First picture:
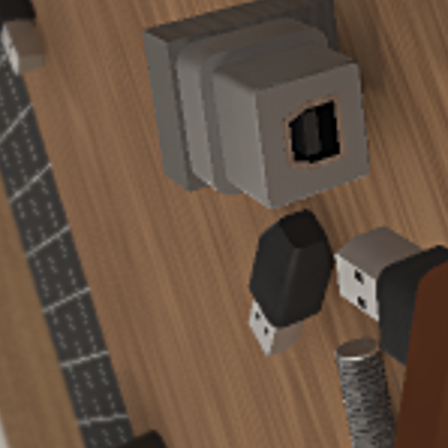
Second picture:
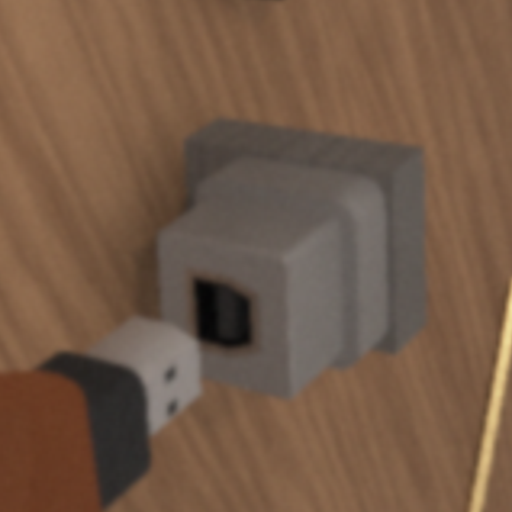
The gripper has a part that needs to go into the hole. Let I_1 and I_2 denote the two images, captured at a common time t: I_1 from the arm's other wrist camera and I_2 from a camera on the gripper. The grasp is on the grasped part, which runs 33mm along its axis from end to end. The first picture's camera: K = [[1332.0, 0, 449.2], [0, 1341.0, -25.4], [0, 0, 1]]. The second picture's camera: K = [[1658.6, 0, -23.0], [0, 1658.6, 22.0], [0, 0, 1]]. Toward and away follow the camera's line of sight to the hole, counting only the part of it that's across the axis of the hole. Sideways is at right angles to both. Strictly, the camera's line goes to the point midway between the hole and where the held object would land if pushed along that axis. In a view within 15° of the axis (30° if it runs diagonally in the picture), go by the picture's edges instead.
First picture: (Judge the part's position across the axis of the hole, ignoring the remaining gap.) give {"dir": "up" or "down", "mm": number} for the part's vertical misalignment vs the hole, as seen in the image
{"dir": "down", "mm": 11.1}
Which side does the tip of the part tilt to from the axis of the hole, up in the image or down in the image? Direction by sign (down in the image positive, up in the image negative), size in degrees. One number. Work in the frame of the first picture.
0.0
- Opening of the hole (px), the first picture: (314, 134)
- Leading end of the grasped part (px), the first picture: (361, 263)
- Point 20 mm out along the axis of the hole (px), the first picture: (389, 175)
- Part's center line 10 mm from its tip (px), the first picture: (405, 292)
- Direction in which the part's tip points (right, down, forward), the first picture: [-0.57, -0.17, 0.80]
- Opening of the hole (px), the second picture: (223, 315)
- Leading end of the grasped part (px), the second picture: (169, 358)
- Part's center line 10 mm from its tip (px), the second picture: (114, 402)
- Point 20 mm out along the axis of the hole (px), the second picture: (131, 389)
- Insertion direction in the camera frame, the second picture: [0.60, -0.26, 0.75]
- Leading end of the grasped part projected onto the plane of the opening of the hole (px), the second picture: (283, 266)
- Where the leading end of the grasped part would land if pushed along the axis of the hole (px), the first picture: (270, 202)
